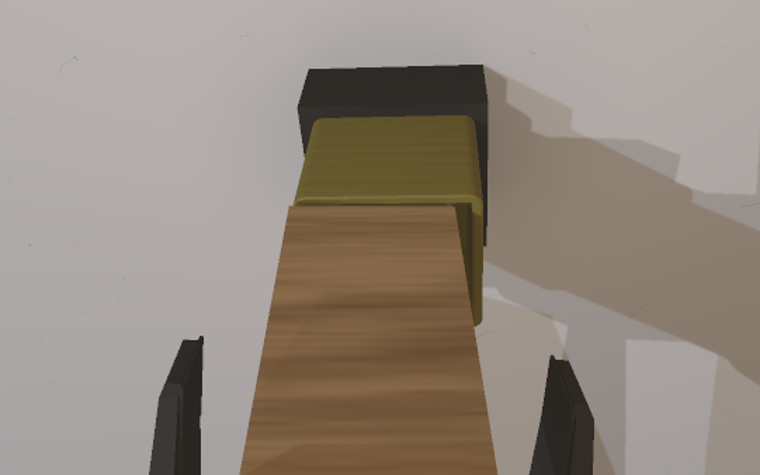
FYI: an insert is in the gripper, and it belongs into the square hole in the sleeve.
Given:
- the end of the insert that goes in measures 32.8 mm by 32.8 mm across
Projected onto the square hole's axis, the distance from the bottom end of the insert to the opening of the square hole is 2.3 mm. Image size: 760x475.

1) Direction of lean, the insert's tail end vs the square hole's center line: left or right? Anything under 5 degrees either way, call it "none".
none
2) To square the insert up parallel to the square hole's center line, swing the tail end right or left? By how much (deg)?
Left, 3 degrees
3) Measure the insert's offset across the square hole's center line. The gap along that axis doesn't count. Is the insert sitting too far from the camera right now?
No
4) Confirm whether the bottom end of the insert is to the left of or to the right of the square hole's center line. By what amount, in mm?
Left, 4 mm
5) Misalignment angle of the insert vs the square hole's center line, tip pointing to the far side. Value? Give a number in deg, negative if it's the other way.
4
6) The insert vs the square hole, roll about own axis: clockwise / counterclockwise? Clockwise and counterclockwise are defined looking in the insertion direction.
Clockwise
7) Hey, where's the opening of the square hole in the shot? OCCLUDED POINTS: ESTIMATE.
(391, 267)
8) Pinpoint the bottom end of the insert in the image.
(371, 270)
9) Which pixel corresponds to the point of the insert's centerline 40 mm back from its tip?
(369, 451)
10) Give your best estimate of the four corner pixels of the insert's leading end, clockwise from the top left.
(288, 205), (454, 206), (446, 328), (296, 328)
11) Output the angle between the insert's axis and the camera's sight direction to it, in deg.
42 degrees
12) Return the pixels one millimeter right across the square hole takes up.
4.7
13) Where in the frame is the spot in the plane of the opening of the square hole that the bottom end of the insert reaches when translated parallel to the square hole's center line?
(372, 261)
